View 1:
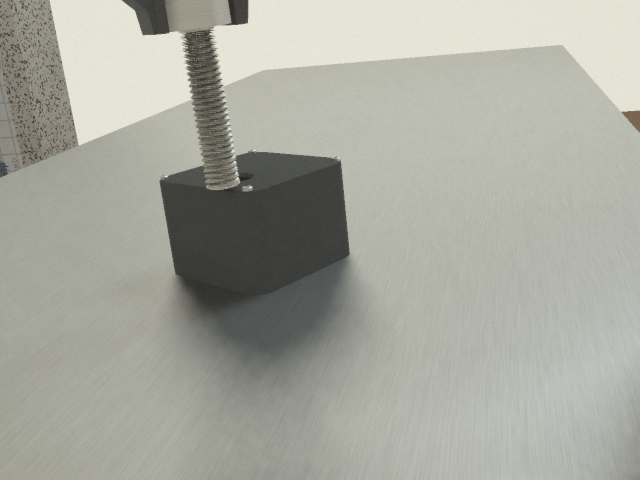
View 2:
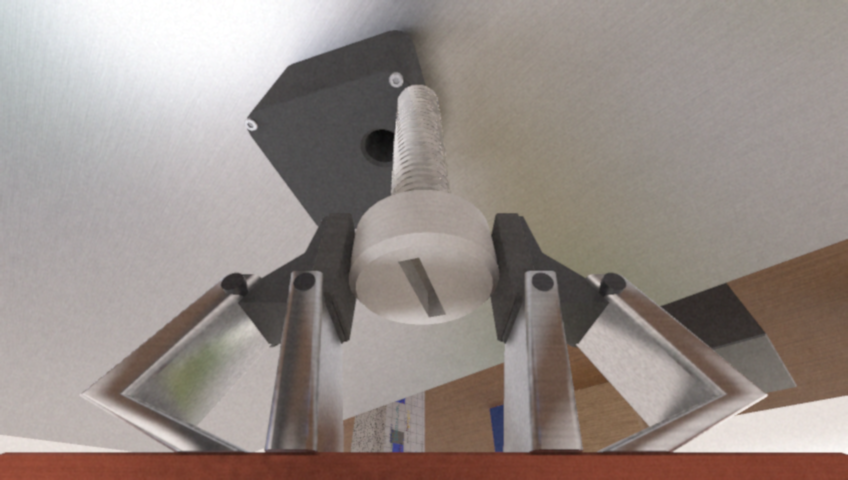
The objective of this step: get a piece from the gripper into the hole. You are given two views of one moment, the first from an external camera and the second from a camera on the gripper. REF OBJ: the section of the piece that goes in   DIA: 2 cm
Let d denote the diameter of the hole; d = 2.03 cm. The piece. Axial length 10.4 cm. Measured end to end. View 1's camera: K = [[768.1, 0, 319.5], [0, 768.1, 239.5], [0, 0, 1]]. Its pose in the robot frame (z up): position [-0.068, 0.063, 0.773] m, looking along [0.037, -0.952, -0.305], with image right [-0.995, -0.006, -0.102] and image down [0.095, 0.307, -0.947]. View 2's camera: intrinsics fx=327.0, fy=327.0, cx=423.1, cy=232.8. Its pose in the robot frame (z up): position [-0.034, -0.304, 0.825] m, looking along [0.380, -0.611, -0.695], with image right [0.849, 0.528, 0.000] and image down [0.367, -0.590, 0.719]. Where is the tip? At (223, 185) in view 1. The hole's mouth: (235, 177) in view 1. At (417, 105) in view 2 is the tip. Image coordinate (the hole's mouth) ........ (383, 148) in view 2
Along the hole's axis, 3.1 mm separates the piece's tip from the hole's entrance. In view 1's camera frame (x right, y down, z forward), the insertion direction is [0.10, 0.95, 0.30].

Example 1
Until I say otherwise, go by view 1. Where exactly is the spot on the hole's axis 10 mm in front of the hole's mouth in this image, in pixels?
(232, 161)

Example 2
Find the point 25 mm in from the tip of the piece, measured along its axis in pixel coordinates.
(216, 142)

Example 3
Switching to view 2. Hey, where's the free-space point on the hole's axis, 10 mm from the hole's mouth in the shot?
(381, 158)

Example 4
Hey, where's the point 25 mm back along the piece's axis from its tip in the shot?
(418, 131)

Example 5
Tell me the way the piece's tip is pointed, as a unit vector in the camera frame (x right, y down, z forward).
[-0.03, -0.72, 0.69]

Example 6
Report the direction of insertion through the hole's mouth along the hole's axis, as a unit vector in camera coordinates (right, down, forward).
[0.00, -0.72, 0.70]

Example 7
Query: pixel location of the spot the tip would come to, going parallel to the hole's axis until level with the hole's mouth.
(418, 102)

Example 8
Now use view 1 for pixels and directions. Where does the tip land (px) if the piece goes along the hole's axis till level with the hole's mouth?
(224, 190)

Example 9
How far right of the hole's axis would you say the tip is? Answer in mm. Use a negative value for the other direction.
-7.4

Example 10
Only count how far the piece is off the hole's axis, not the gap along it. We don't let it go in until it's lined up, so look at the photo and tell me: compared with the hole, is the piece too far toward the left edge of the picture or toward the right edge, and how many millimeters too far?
Toward the left edge, 7.4 mm

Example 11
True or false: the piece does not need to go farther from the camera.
False

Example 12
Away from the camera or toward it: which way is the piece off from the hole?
toward

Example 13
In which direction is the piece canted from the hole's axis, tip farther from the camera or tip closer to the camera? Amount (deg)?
1 degree farther

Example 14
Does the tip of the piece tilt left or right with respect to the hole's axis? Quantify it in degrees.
1 degree right

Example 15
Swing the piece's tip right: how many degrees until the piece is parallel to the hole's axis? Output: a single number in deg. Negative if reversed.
-1
